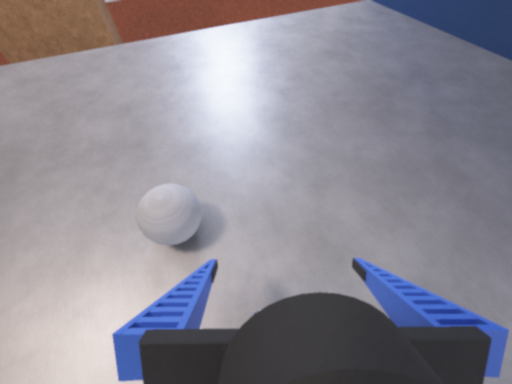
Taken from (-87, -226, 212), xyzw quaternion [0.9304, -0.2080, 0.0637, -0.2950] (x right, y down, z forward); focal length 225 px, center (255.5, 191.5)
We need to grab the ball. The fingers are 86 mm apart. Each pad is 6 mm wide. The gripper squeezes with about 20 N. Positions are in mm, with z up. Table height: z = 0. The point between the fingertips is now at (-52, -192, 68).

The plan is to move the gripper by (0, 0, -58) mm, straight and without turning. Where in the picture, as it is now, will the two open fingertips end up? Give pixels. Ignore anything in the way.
(227, 285) and (328, 284)

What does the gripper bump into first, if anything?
Nothing

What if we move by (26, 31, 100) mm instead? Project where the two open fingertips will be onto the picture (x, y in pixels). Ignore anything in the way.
(218, 75) and (447, 73)

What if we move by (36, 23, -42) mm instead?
(254, 238) and (351, 237)

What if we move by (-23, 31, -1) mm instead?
(171, 237) and (295, 236)

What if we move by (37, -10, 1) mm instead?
(275, 253) and (407, 252)
